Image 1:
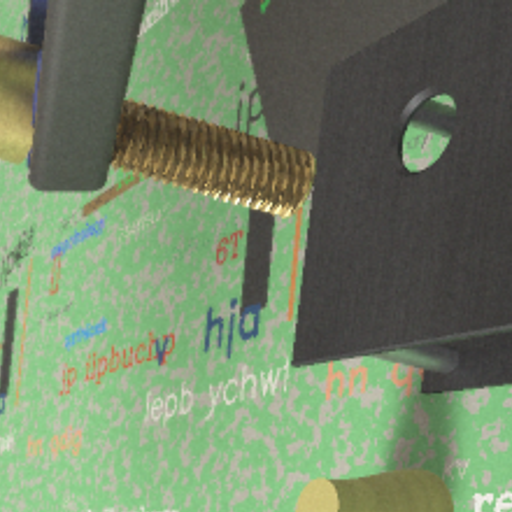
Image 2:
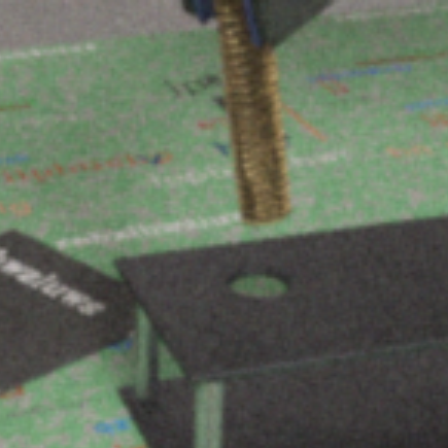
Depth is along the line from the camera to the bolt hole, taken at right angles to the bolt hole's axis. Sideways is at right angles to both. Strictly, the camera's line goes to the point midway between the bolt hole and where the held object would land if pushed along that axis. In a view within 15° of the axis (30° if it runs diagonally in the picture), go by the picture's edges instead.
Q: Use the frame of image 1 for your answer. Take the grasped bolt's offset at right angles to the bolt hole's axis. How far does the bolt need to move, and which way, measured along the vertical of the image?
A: 11.9 mm toward the top
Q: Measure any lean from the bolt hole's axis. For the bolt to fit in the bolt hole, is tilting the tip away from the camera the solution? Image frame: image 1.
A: Yes
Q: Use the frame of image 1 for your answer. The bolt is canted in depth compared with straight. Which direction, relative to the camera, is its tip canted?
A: Toward the camera
